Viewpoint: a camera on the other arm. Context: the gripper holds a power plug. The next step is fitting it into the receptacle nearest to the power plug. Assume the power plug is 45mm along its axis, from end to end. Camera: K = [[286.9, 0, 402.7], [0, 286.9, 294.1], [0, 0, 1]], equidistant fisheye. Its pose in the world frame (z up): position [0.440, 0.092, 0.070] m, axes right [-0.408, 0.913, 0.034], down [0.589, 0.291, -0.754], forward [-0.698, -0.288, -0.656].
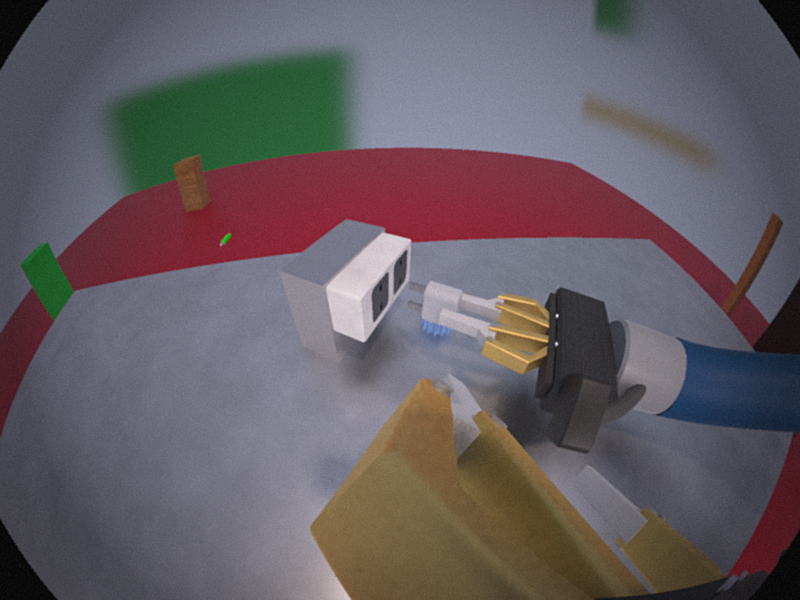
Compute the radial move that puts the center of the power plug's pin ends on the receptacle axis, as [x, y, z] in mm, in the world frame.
[12.6, 0.0, -1.8]

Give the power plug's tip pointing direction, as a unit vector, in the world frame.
[0.00, -1.00, 0.00]

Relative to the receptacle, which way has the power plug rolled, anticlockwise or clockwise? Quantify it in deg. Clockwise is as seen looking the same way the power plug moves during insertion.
Clockwise, 1°

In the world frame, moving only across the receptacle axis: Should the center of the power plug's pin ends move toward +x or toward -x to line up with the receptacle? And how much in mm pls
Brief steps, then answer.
Move toward the bottom of the picture ≈ 10.0 mm, along [0.70, 0.00, -0.72]
Move further from the camera ≈ -7.8 mm, along [-0.72, 0.00, -0.70]
x: 10.0 × 0.7 + -7.8 × -0.72 = 12.6 mm
So: +x, 12.6 mm

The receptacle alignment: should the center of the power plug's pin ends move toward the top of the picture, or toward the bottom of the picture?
Down

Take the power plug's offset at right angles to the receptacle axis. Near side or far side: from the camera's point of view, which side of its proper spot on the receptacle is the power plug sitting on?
Far side

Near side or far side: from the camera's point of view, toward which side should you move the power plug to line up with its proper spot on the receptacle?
Near side

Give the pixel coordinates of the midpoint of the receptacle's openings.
(380, 297)

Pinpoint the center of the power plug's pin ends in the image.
(409, 294)

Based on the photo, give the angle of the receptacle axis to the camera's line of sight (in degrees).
69°

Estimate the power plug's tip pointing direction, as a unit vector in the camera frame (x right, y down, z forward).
[-0.91, -0.29, 0.29]

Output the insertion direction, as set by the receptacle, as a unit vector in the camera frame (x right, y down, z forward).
[-0.91, -0.29, 0.29]

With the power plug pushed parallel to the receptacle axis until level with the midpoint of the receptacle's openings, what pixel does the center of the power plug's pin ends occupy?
(387, 287)

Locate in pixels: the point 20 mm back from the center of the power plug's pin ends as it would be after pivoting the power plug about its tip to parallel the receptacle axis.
(430, 301)

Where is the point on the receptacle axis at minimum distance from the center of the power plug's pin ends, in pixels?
(403, 305)
